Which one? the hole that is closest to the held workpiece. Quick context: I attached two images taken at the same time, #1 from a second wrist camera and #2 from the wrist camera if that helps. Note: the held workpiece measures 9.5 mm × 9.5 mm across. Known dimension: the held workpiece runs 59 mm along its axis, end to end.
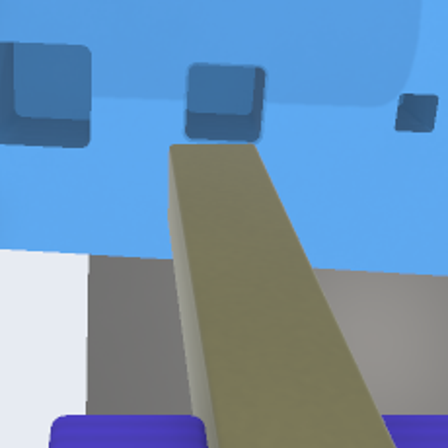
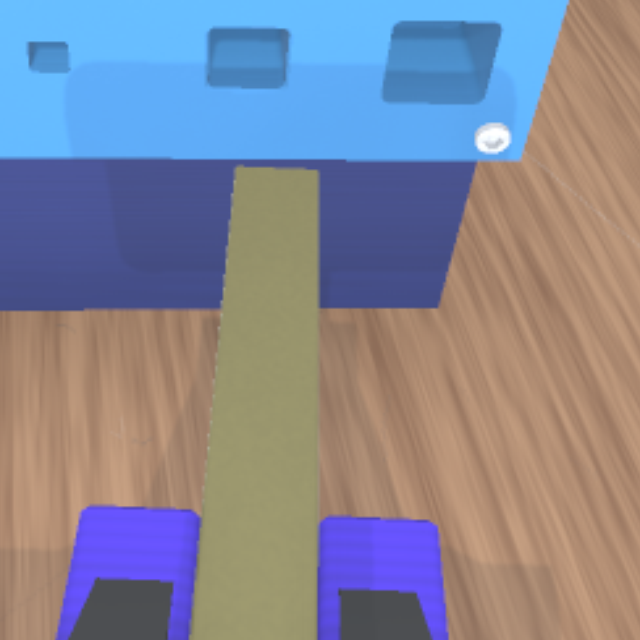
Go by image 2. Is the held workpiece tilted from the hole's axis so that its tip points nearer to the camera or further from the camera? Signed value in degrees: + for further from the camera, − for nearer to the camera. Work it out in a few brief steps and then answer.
Tip at [276, 198]
30 mm back along its center line: [264, 422]
If it were straight, that would be at [291, 435]
The difference has a component of 12.6 px nearer to the camera
At about 5.71 px/mm, that's 12.6 / 5.71 = 2.2 mm
Its rear end leans asin(2.2 / 30) = 4° that way, so its tip points further from the camera
Answer: 4

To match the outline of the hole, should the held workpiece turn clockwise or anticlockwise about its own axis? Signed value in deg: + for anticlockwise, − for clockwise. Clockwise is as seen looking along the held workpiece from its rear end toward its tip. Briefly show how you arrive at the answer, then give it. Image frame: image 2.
Across its tip, its midline runs from [234, 196] to [317, 200]
Matched to the hole, that would run from [235, 195] to [317, 201]
So it's rolled about 2° anticlockwise
Answer: -2

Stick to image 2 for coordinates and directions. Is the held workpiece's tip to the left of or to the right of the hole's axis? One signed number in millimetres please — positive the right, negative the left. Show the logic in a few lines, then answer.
Tip at [276, 198], hole at [247, 60]
Gap along the axis ≈ 28.2 mm
Pushed straight in, it lands at [266, 44]
Its miss has a component of 18.9 px to the right
Scale that way ≈ 7.35 px/mm
Offset = 18.9 / 7.35 = 2.6 mm
Answer: 2.6

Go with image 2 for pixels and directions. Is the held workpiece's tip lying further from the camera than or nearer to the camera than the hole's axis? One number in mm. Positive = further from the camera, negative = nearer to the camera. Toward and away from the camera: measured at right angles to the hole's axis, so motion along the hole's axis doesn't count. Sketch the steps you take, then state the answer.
Image 2: tip at [276, 198], hole at [247, 60]
Image 1: tip at [211, 184], hole at [224, 104]
Let g be the gap along the axis, d the offset away from image 2's camera, and s the offset to the right in image 2
s ≈ 2.6 mm
In image 2 it looks 16.1 mm out along the axis: 0.65 g + 0.76 d - 0.01 s = 16.1
In image 1 it looks 8.4 mm out along the axis: 0.22 g - 0.97 d - 0.14 s = 8.4
Solving: g = 28.0 mm, d = -2.7 mm
Answer: -2.7

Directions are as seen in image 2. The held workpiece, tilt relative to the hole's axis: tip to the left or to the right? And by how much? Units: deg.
5° right

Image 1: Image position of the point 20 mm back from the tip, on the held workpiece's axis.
[234, 268]

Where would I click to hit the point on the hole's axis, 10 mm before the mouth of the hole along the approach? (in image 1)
[227, 120]

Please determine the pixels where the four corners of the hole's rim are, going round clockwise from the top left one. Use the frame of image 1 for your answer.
[189, 64], [266, 68], [259, 143], [184, 139]

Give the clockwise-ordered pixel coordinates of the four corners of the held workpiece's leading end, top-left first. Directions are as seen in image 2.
[235, 166], [319, 169], [315, 229], [234, 226]

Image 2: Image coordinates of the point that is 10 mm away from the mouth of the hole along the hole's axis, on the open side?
[250, 110]

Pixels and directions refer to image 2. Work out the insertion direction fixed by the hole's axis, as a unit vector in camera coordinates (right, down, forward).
[-0.06, -0.65, 0.75]

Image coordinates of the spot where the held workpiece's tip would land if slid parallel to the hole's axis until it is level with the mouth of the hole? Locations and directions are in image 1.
[207, 124]
